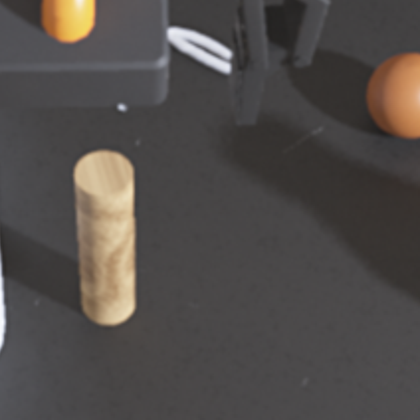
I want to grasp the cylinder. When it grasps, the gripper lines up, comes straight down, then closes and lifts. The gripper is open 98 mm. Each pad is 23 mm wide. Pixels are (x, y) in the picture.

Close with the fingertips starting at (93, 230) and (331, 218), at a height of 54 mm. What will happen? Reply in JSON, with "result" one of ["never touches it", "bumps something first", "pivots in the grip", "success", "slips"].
{"result": "bumps something first"}
